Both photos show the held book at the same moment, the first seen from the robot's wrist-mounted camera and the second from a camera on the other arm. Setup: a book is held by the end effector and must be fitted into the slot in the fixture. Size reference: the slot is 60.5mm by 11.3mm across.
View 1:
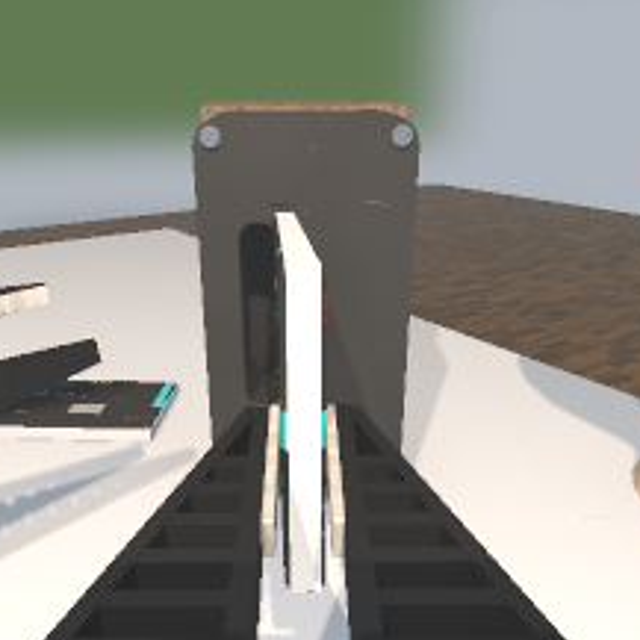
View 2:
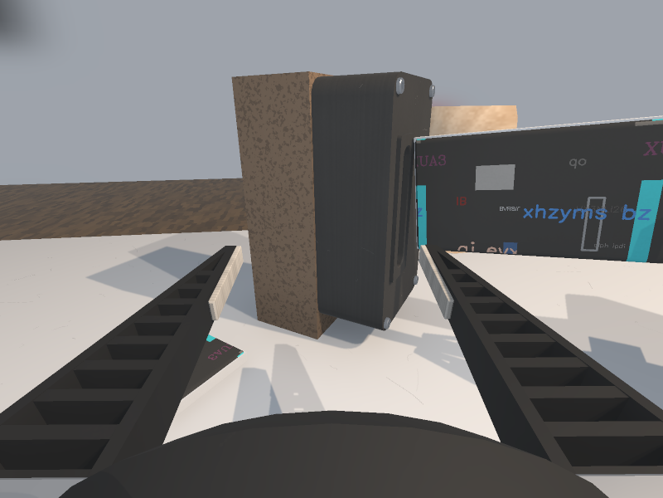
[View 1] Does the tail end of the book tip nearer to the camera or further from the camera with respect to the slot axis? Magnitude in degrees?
nearer, 6.0 degrees

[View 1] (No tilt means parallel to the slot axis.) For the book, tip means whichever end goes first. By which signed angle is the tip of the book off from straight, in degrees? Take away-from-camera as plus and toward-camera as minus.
+6.0°

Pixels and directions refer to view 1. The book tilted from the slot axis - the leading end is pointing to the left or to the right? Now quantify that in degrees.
left, 1.2 degrees

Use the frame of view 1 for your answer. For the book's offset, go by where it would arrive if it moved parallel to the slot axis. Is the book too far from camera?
No

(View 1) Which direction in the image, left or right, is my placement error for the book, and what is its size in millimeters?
Right, 7.7 mm

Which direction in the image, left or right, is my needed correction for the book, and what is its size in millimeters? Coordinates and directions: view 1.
Left, 7.7 mm
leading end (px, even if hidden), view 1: (286, 305)
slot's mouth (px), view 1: (260, 319)
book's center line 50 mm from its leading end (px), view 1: (291, 343)
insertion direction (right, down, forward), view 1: [-0.02, -0.42, 0.91]
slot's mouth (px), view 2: (404, 210)
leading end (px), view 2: (416, 195)
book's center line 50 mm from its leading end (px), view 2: (530, 194)
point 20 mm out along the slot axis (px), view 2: (445, 214)
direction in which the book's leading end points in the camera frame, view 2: [-0.89, -0.06, 0.45]
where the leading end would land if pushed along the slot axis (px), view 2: (409, 195)
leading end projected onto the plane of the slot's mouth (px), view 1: (286, 302)

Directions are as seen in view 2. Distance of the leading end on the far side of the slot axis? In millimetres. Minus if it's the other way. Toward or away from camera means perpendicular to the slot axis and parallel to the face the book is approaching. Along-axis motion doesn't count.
6.6

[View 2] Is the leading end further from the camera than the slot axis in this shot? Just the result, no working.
yes
